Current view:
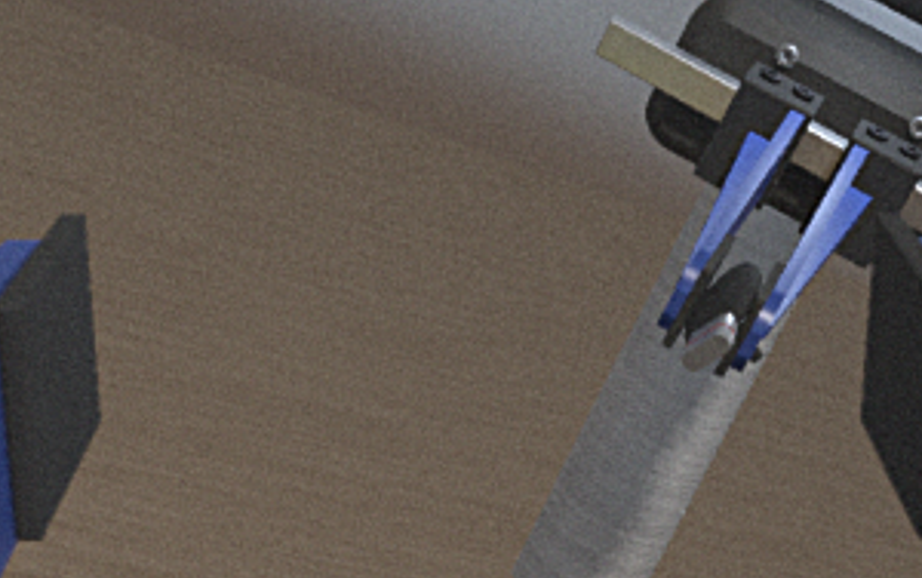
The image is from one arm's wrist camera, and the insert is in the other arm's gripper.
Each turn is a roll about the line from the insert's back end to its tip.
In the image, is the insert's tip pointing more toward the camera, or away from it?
toward
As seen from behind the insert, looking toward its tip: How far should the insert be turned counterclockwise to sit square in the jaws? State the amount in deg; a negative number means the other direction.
-25
